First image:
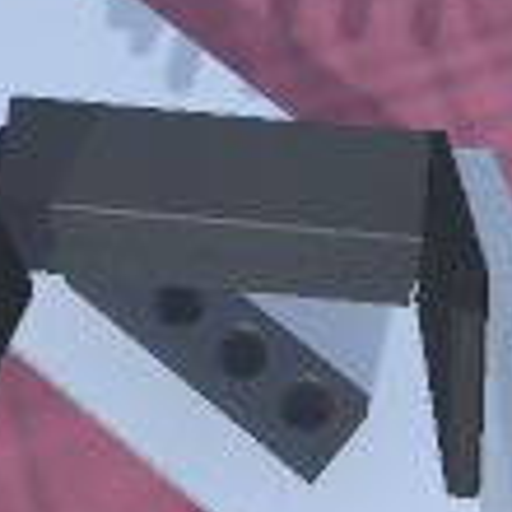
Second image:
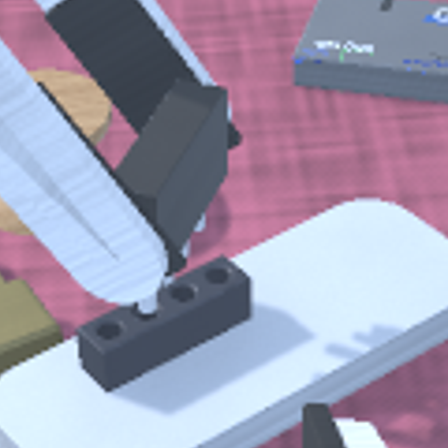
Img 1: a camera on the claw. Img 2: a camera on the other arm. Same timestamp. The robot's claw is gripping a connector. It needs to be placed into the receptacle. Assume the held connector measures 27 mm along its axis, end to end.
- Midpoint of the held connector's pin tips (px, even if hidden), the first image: (228, 271)
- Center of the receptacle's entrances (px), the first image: (211, 325)
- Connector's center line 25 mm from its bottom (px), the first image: (215, 175)
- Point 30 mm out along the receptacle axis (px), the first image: (198, 231)
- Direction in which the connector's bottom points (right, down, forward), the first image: [-0.02, 0.37, 0.93]
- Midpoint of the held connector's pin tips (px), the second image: (172, 265)
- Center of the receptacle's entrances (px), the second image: (164, 301)
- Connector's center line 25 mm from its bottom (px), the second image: (167, 145)
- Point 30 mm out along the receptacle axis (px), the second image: (154, 163)
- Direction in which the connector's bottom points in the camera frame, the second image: [0.03, 0.72, 0.69]
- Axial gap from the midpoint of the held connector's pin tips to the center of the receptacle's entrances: 10.1 mm
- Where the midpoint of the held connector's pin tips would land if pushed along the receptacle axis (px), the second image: (175, 309)
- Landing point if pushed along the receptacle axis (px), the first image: (231, 300)

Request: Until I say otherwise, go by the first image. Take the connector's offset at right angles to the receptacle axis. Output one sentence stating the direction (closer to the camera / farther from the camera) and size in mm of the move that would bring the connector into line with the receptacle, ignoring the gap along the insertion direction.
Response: Move it 2.2 mm closer to the camera.

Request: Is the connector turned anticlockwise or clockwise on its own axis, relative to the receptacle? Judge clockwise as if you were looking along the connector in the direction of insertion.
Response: Anticlockwise

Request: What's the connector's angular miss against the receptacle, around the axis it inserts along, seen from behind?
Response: 34 degrees counterclockwise

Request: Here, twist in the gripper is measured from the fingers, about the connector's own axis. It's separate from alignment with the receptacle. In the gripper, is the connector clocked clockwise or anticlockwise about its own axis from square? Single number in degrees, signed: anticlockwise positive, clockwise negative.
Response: -5

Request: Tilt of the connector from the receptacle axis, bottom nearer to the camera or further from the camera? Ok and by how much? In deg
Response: Nearer, 1°
